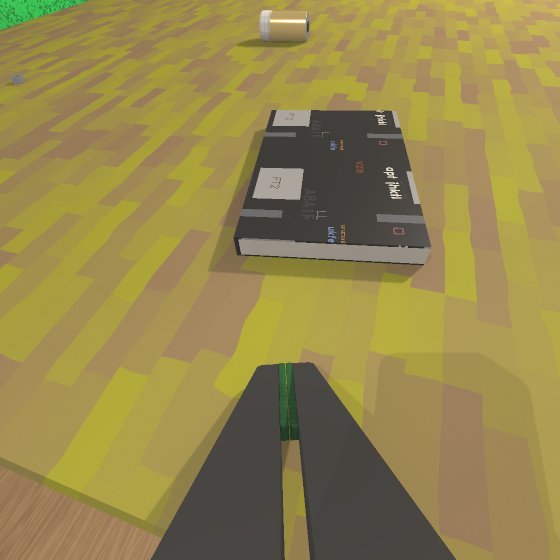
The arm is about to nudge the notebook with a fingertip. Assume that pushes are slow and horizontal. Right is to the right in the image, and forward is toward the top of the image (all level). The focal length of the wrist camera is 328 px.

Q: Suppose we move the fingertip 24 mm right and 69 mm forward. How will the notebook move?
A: It slides along with almost no turn.
